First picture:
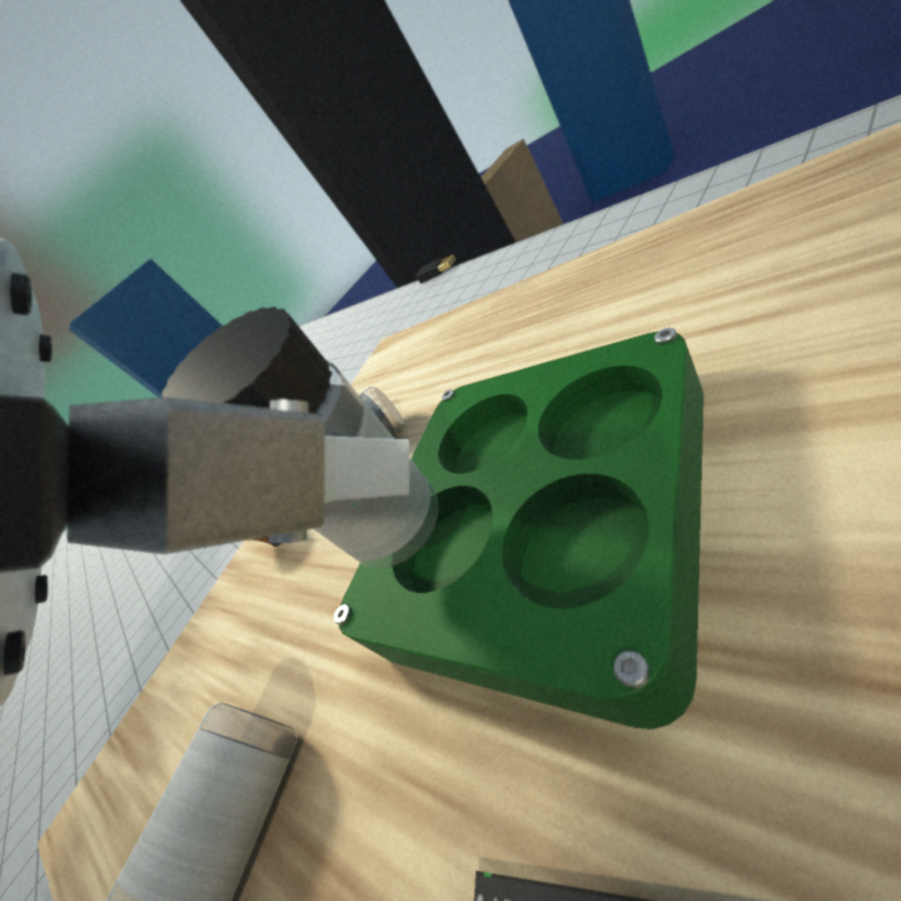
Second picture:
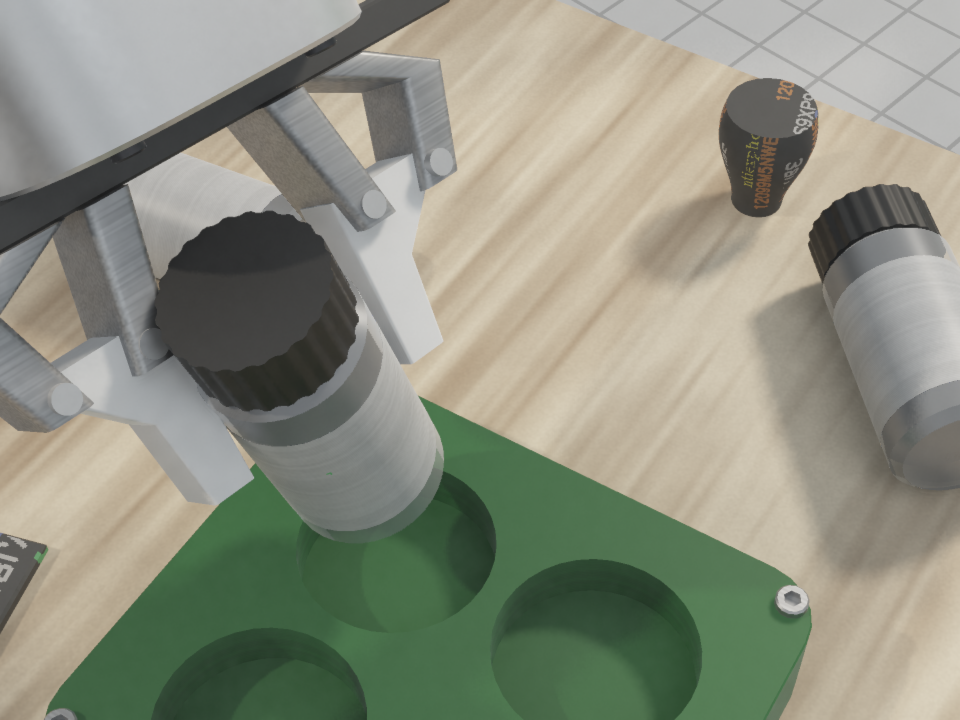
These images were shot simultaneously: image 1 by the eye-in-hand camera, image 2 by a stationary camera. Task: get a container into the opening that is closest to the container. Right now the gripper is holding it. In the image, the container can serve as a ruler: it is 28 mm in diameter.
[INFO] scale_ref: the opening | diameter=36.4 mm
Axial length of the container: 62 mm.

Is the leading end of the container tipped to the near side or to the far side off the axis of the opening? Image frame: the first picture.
Far side
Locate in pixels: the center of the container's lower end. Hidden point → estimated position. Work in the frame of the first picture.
(394, 521)
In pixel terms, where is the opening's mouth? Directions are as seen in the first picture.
(439, 535)
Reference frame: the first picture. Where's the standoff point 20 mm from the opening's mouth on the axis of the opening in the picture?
(397, 496)
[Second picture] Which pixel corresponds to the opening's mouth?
(396, 544)
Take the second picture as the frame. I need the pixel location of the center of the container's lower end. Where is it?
(369, 473)
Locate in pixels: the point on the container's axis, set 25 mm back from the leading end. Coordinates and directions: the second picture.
(324, 408)
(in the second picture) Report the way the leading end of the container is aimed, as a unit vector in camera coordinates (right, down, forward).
[0.23, 0.48, 0.85]
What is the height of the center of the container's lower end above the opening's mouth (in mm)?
16
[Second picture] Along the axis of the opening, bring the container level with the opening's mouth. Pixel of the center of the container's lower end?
(376, 525)
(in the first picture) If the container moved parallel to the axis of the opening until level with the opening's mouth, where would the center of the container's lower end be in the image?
(429, 551)
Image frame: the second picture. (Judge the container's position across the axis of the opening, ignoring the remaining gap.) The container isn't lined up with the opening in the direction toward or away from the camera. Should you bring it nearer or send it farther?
Nearer
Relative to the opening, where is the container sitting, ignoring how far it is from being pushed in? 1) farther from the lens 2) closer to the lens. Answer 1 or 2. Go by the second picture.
1
